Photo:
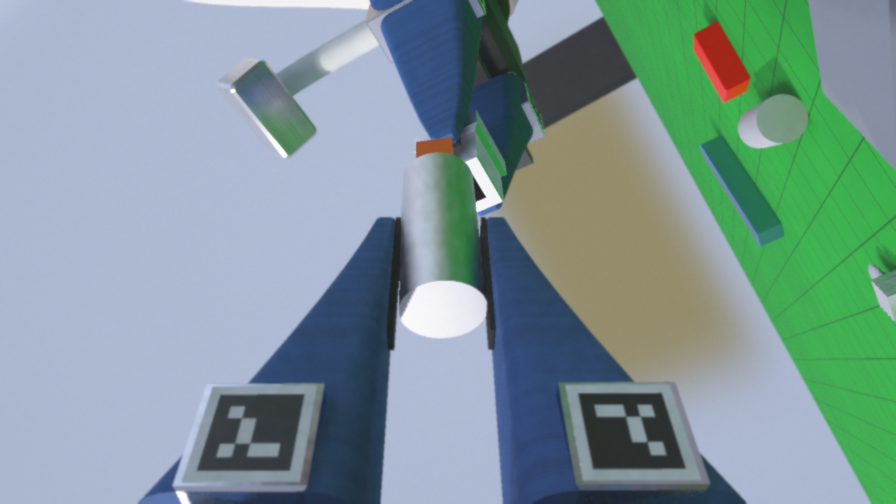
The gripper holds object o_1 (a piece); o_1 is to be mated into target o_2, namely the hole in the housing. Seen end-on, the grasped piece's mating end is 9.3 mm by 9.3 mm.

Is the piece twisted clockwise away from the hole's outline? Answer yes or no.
Yes

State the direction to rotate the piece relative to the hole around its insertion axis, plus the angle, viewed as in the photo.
counterclockwise, 20.3°

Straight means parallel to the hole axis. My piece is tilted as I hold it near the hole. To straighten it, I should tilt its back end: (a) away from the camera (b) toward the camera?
b

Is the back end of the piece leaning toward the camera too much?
No

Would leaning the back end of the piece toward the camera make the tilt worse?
No

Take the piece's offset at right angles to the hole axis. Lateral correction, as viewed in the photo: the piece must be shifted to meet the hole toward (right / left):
Right

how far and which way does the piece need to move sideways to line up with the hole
7.0 mm right

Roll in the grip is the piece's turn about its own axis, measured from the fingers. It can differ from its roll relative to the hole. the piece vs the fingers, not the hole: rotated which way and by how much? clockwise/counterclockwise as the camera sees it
counterclockwise, 7.6°

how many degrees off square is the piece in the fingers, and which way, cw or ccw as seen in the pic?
7.6° ccw

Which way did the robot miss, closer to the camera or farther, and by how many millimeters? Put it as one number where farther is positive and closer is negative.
-16.3 mm

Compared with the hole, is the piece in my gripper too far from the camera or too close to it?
It's too close to the camera.

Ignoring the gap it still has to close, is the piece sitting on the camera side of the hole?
Yes
